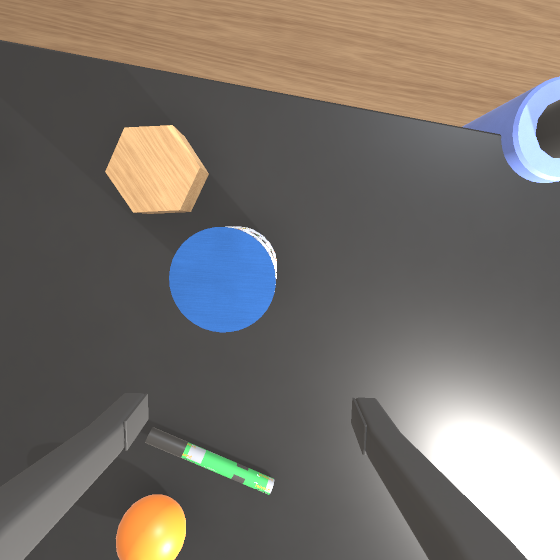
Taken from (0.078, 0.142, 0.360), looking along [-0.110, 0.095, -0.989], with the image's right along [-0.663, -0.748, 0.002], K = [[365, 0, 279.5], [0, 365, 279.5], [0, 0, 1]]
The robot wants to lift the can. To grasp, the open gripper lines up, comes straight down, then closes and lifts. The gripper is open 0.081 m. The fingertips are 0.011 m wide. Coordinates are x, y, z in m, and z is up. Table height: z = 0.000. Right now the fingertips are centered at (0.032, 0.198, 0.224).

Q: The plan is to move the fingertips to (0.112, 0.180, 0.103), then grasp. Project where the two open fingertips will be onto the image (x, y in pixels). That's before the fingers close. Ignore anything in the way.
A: (148, 225) and (264, 228)

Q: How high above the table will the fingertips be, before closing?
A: 0.103 m

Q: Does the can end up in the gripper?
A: No

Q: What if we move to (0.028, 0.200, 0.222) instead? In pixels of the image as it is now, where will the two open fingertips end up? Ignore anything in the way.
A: (154, 415) and (354, 419)
